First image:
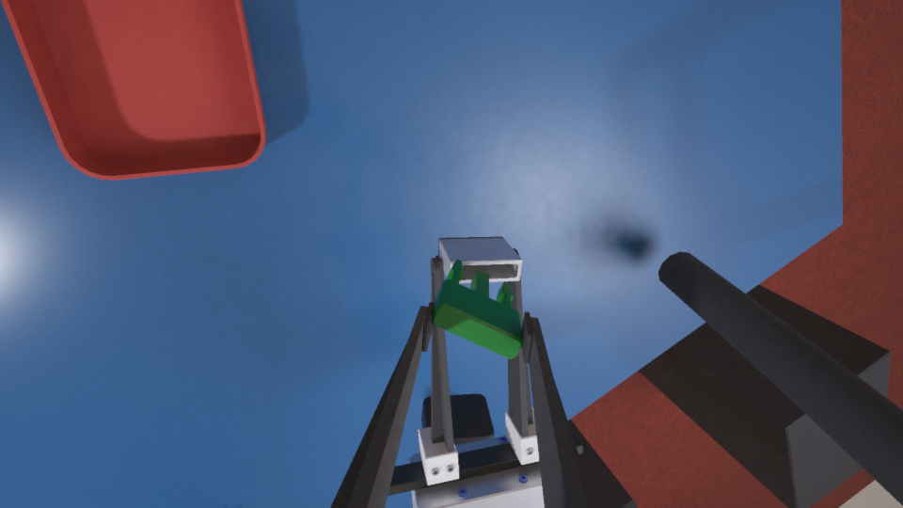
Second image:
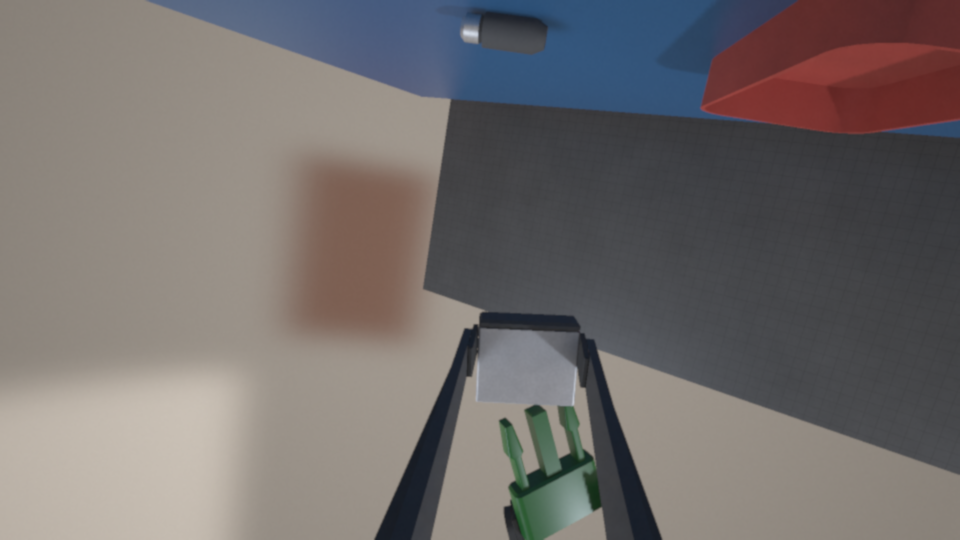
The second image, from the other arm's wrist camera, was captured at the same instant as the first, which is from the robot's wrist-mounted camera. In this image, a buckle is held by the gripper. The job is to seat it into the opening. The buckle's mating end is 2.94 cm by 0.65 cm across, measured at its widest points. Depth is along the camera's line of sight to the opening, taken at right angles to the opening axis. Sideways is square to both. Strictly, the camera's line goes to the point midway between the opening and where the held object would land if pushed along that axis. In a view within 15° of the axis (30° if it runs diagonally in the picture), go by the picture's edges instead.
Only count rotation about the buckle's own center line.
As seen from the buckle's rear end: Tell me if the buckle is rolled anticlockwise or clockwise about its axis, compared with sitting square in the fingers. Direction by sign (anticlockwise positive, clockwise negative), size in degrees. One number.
-21
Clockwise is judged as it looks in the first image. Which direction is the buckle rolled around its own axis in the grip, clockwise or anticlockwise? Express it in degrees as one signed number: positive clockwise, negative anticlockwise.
21
